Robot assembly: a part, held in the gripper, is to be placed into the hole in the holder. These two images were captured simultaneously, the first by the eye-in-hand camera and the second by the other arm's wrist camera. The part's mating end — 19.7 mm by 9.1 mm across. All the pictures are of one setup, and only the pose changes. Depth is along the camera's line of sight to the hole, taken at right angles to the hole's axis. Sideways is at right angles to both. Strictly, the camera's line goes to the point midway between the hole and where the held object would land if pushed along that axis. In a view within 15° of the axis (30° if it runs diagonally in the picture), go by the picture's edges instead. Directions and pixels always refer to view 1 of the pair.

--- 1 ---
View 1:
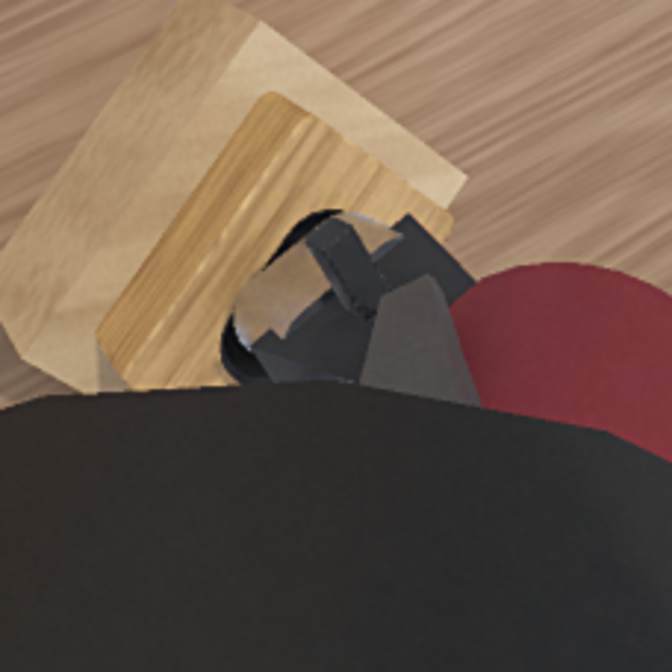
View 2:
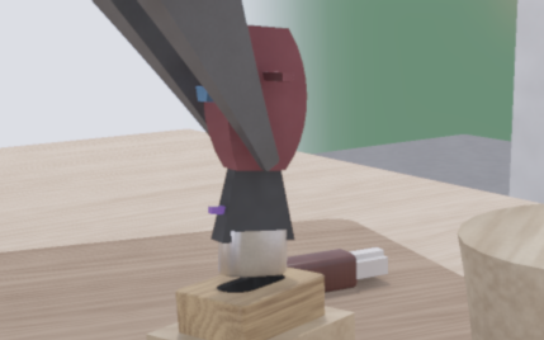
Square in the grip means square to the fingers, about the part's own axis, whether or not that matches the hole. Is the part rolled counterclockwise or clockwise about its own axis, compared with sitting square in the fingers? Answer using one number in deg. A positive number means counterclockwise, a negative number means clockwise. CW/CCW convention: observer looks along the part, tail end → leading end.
-5
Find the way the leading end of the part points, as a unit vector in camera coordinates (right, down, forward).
[-0.45, -0.12, 0.88]

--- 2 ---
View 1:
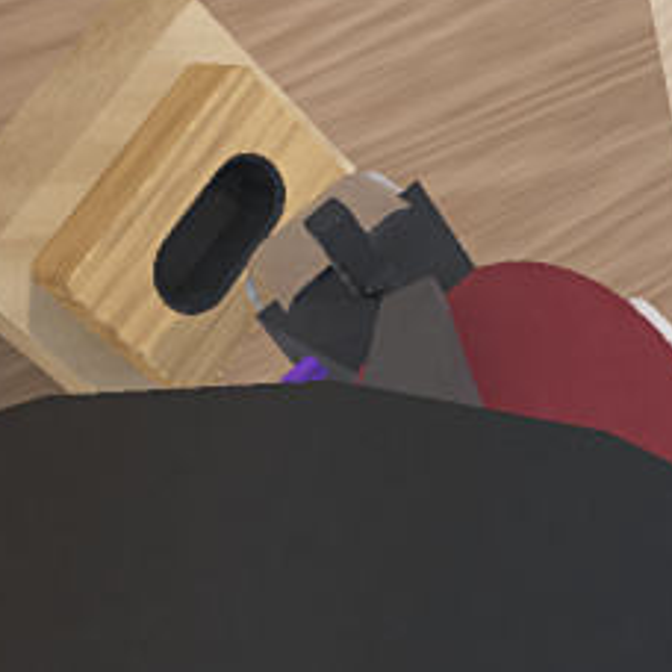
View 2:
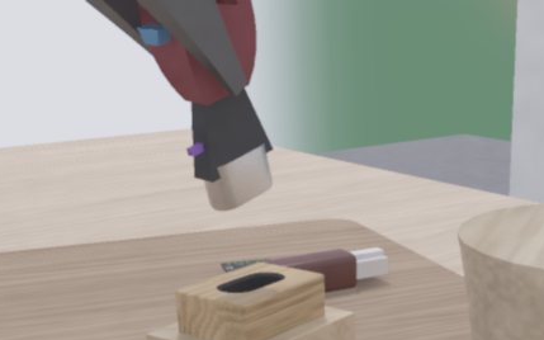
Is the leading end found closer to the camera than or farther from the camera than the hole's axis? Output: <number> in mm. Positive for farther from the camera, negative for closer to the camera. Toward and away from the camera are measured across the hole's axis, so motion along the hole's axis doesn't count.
-1.8
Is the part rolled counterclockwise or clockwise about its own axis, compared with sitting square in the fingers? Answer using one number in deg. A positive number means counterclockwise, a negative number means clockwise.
0
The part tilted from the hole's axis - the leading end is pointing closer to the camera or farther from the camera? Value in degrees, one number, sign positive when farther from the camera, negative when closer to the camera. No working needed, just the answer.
6
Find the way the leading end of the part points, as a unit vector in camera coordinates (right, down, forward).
[-0.38, -0.24, 0.90]

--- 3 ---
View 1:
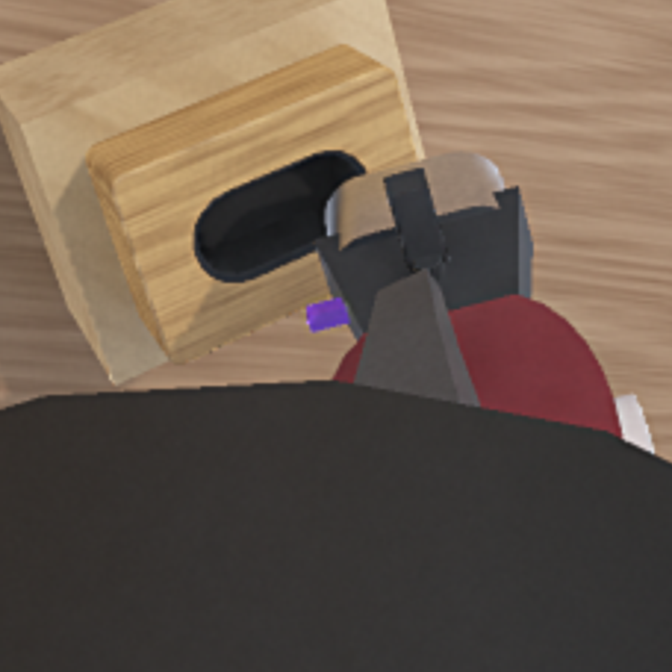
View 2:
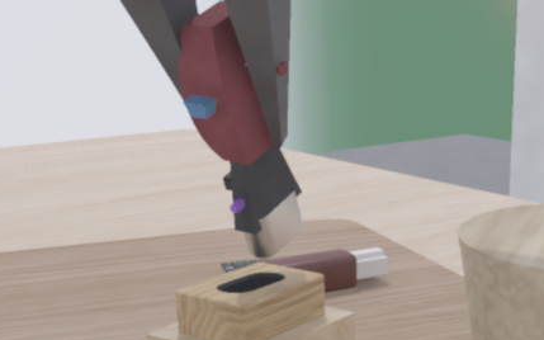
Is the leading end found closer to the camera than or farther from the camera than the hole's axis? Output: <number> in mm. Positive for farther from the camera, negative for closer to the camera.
5.7
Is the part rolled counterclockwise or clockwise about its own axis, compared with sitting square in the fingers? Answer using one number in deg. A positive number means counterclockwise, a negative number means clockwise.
-16
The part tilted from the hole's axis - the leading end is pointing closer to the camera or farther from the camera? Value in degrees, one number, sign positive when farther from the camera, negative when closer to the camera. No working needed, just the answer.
8
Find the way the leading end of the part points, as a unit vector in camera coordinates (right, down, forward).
[-0.04, -0.41, 0.91]

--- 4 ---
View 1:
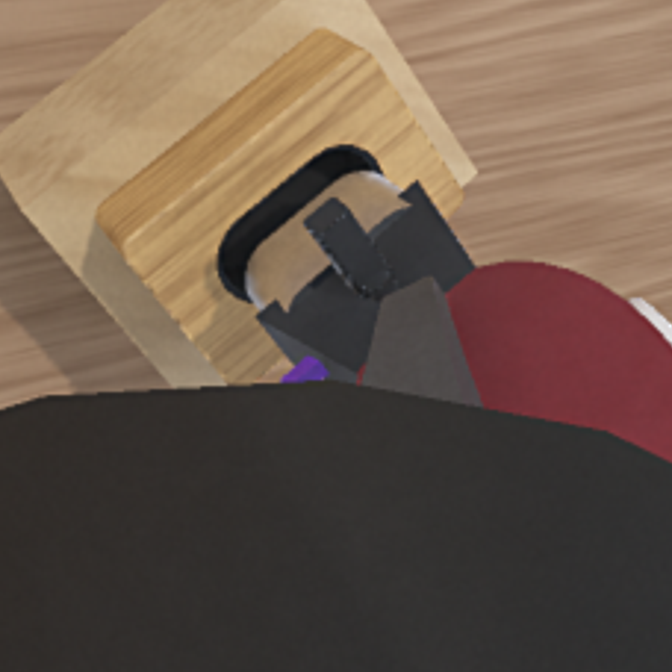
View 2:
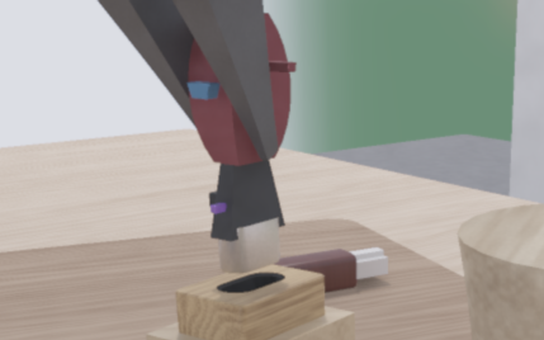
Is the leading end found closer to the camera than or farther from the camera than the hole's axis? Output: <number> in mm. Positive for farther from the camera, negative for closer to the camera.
0.0
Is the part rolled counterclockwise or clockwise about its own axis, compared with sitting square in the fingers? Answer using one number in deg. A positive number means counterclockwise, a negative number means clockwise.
0
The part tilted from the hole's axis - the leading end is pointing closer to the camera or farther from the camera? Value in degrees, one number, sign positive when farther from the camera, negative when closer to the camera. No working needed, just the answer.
0
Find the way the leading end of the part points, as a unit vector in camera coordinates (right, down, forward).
[-0.38, -0.24, 0.90]
